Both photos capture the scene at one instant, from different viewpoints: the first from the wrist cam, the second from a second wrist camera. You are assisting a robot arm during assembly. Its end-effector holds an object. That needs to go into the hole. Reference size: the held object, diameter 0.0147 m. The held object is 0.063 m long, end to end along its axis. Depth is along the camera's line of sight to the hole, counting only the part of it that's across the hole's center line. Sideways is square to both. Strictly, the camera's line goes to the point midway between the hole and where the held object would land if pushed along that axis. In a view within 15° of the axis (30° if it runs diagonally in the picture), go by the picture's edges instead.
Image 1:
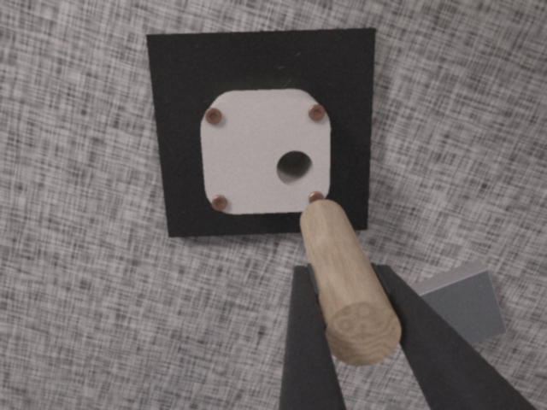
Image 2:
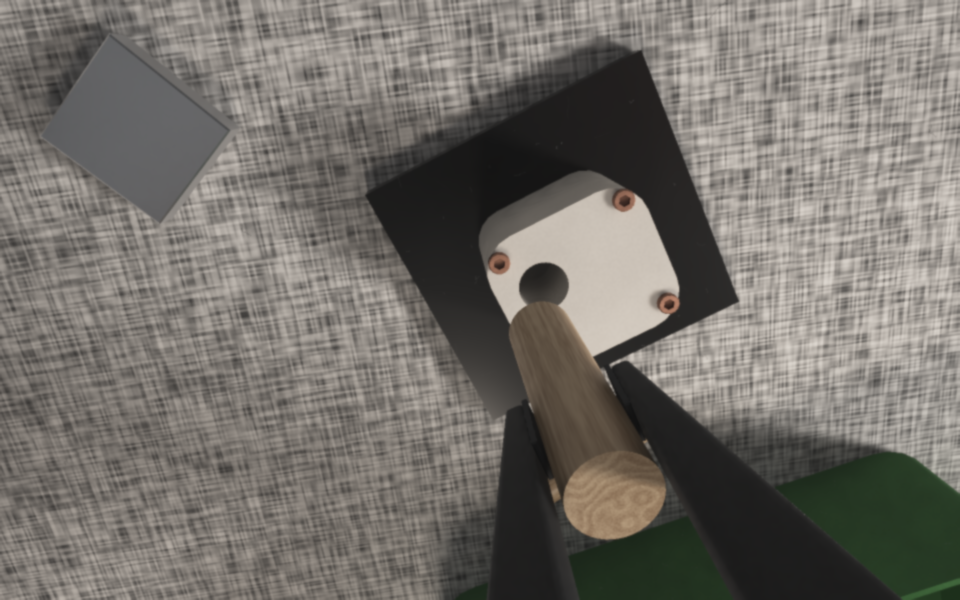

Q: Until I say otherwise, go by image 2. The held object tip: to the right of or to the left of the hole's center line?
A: left

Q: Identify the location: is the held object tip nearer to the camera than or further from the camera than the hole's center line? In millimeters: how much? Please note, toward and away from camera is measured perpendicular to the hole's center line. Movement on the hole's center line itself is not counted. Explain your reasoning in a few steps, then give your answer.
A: Image 2: tip at (540, 331), hole at (543, 286)
Image 1: tip at (323, 221), hole at (294, 168)
Let g be the gap along the axis, d the offset away from image 2's camera, and s the offset to the right in image 2
s ≈ -5.8 mm
In image 2 it looks 8.8 mm out along the axis: 0.34 g + 0.94 d + 0.04 s = 8.8
In image 1 it looks 18.8 mm out along the axis: 0.27 g - 0.93 d - 0.27 s = 18.8
Solving: g = 43.2 mm, d = -6.0 mm
Answer: 6.0 mm nearer

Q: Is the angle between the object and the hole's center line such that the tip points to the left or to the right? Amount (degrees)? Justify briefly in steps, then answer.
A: Tip at (540, 331)
50 mm back along its center line: (592, 447)
If it were straight, that would be at (589, 446)
The difference has a component of 2.6 px to the right
At about 6.28 px/mm, that's 2.6 / 6.28 = 0.4 mm
Its tail end leans asin(0.4 / 50) = 0° that way
Answer: 0°
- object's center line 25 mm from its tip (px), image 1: (334, 253)
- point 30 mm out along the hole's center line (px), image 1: (301, 191)
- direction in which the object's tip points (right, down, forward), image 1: [-0.02, -0.32, 0.95]
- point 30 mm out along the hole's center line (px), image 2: (562, 322)
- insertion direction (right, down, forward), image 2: [-0.07, -0.32, 0.95]
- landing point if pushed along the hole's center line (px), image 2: (517, 277)
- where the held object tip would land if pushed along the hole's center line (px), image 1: (309, 183)

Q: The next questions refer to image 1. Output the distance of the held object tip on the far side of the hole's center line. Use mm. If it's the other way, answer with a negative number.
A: 7.6

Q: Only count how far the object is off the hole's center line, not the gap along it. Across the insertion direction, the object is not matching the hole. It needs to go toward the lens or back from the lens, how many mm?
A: Toward the lens, 7.6 mm.
